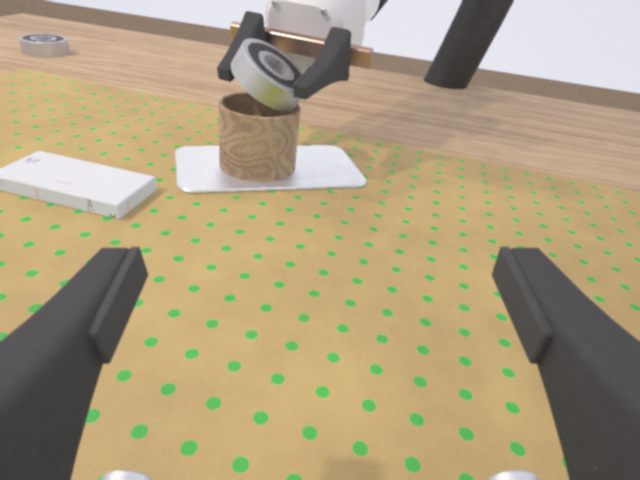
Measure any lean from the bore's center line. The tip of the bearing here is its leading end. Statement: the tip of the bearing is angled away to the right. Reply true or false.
false
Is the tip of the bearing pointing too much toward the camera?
No
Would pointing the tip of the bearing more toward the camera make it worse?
No
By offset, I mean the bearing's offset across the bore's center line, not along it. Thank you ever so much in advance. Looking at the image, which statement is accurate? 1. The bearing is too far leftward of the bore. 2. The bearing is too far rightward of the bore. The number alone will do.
2
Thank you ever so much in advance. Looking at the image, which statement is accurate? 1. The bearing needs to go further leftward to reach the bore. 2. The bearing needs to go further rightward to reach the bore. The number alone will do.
1
